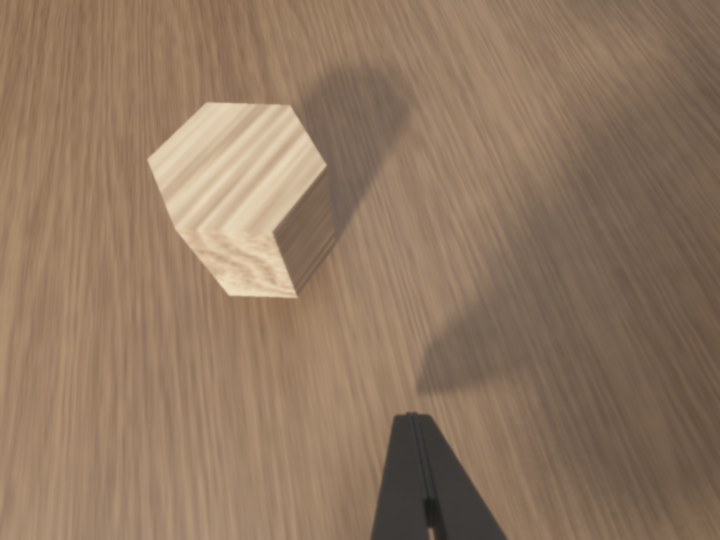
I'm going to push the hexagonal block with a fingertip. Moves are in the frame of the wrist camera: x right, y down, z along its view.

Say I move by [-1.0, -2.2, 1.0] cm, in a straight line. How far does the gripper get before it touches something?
All the way
